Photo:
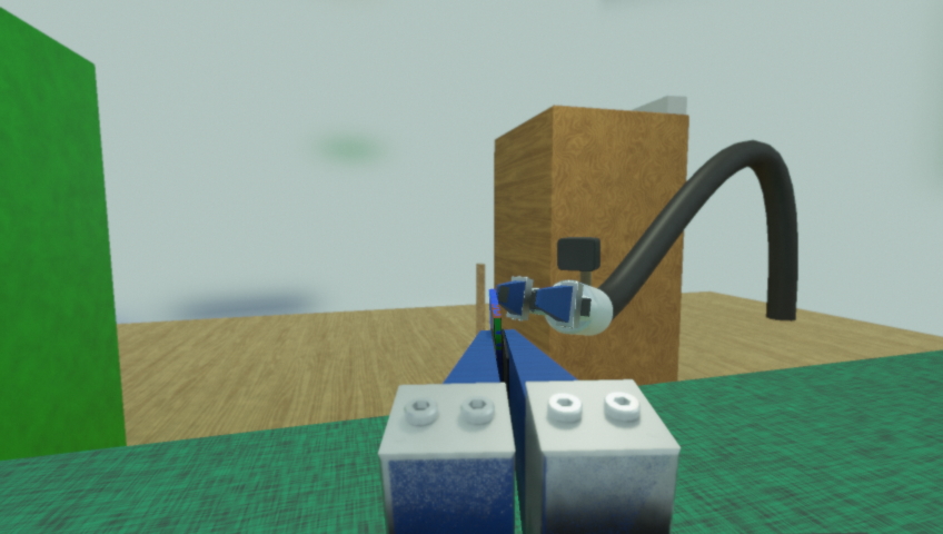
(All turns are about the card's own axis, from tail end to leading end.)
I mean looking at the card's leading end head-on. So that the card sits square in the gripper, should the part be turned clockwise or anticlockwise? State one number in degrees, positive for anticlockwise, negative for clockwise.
+1
